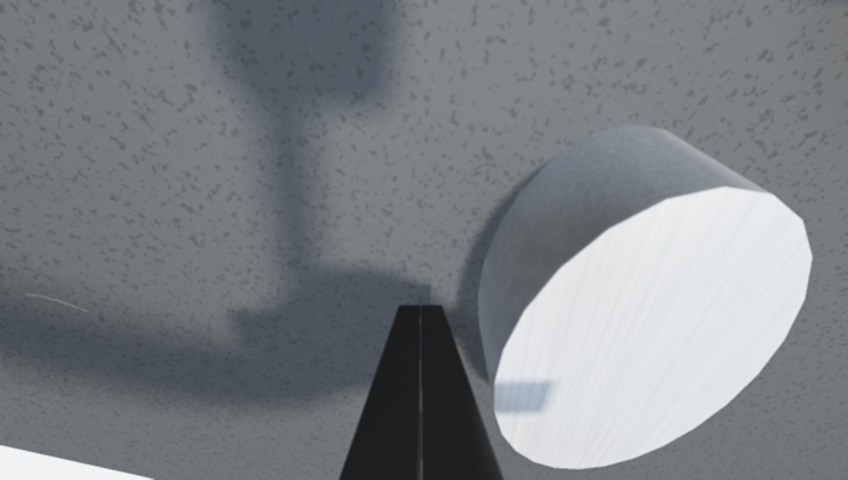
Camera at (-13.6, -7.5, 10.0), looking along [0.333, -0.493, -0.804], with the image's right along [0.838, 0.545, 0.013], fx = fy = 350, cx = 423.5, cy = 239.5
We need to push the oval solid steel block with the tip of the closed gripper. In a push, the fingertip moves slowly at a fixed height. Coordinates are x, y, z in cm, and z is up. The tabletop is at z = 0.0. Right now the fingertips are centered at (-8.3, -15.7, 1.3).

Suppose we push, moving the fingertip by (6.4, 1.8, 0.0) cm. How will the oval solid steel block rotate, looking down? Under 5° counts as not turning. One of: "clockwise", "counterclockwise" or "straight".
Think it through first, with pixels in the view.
The push goes from (420, 313) to (579, 346).
In the view, it goes mostly right.
The center of mass is at (599, 330). Projected to the push's height, it's at (592, 316).
The push's line passes below the center of mass.
Pushing right, below the center of mass, turns it counterclockwise.
Answer: counterclockwise
